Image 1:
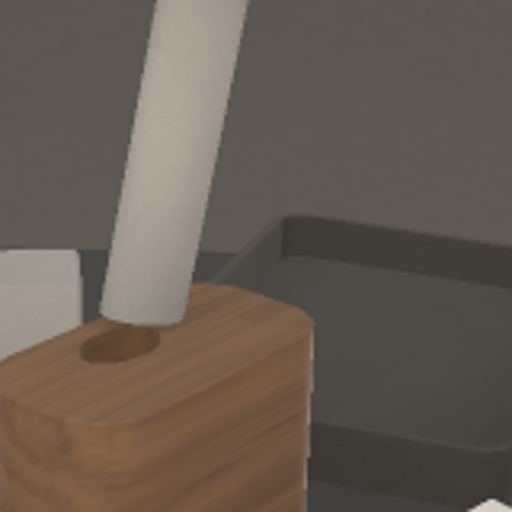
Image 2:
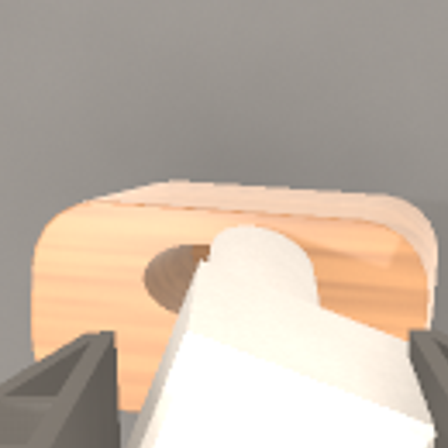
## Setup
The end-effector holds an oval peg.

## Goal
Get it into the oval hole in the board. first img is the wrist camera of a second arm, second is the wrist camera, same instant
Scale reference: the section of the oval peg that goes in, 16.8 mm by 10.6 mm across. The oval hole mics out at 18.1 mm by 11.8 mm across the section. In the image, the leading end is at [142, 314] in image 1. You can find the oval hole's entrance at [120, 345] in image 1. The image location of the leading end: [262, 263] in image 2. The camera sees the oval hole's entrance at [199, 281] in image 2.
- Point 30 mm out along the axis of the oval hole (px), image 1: [118, 185]
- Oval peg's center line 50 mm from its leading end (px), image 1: [193, 48]
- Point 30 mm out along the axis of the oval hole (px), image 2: [154, 310]
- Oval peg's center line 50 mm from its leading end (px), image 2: [263, 357]
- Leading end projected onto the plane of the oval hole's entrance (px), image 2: [264, 261]
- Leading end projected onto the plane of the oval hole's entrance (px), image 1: [142, 322]
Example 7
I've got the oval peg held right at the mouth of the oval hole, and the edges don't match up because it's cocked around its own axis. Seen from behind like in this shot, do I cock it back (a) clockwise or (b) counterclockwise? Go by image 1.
b
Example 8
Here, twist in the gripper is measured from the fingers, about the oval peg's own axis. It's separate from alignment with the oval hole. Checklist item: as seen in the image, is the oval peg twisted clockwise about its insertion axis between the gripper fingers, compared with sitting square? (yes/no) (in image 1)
Yes
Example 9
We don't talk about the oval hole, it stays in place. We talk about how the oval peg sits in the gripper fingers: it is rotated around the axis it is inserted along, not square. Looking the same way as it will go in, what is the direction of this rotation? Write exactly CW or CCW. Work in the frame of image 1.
CW
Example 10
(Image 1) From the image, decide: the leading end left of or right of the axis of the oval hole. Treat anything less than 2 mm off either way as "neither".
Right
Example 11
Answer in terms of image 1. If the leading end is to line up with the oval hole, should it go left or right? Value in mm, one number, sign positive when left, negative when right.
4
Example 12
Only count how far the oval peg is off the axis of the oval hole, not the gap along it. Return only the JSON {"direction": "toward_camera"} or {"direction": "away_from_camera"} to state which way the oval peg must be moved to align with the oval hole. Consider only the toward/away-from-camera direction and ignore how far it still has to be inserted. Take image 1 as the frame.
{"direction": "toward_camera"}
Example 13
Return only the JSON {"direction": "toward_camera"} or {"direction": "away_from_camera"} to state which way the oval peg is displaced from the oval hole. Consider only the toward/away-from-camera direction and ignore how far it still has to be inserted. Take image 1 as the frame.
{"direction": "away_from_camera"}
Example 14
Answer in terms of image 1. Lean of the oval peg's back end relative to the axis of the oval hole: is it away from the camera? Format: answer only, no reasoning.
Yes
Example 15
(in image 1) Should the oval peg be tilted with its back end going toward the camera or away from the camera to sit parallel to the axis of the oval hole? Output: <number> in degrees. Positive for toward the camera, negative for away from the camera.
3
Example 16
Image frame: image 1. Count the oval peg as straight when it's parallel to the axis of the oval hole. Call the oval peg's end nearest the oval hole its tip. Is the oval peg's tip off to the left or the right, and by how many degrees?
The left, 10°
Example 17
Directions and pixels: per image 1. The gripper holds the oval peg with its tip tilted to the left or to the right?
The tip is tilted to the left.
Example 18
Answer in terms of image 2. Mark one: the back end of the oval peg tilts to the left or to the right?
right
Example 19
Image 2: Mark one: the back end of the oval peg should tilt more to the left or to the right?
left
